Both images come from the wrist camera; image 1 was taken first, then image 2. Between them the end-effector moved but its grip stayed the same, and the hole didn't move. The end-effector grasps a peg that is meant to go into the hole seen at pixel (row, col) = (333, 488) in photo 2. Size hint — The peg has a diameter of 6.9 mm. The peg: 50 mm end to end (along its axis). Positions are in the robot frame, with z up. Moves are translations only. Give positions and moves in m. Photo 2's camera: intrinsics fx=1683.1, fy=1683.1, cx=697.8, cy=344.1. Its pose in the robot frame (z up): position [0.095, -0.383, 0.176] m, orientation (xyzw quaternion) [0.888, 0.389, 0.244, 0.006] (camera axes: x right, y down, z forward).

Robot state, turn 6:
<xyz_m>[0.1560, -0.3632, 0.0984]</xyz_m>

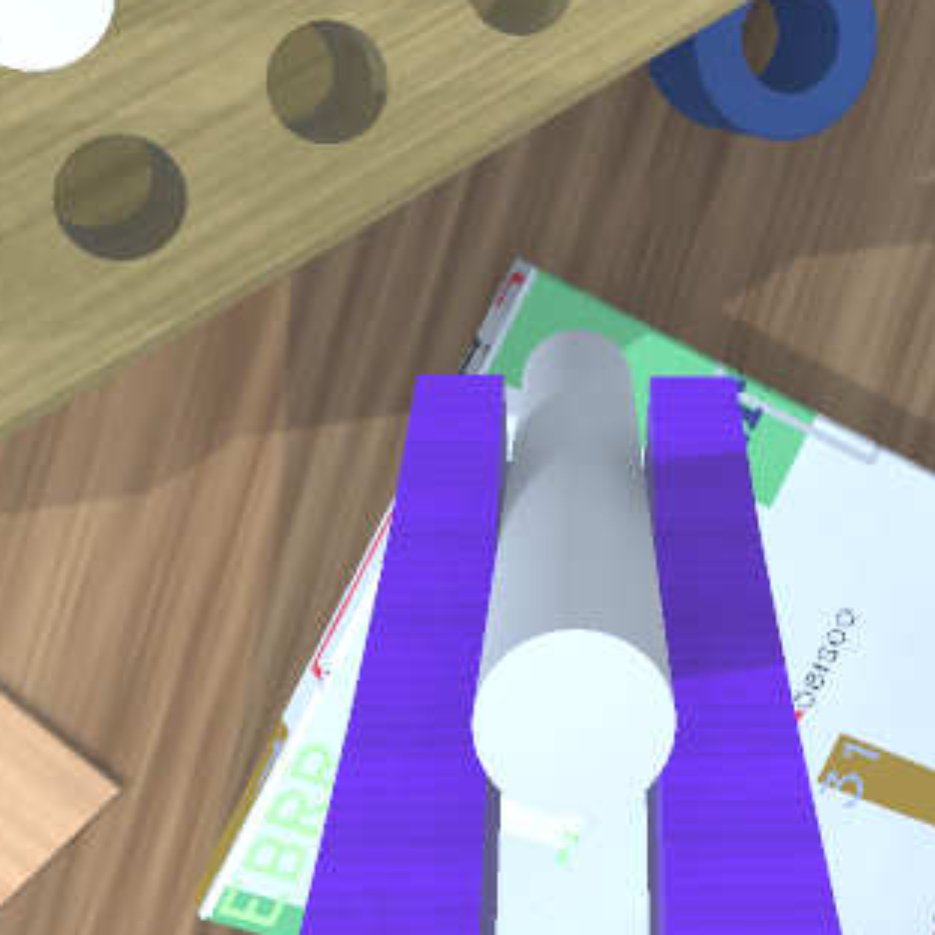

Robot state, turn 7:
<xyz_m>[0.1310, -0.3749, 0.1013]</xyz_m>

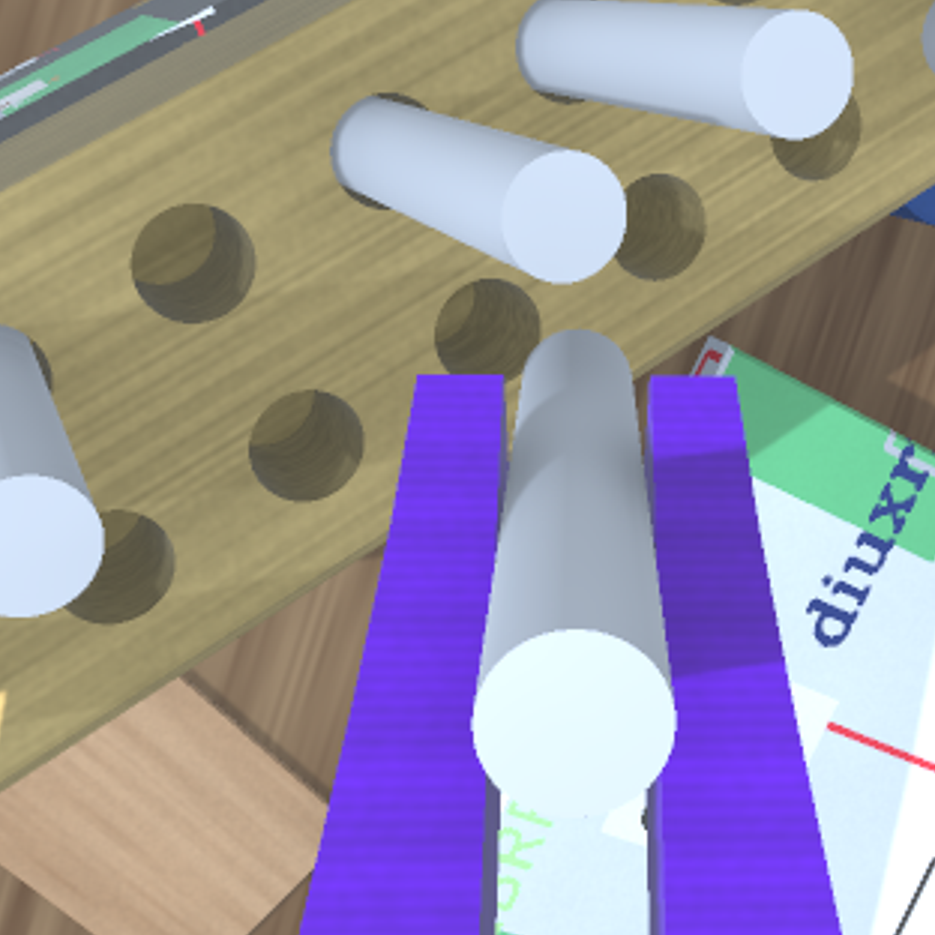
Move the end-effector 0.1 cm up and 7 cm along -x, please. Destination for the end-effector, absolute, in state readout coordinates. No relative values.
[0.0610, -0.3749, 0.1023]
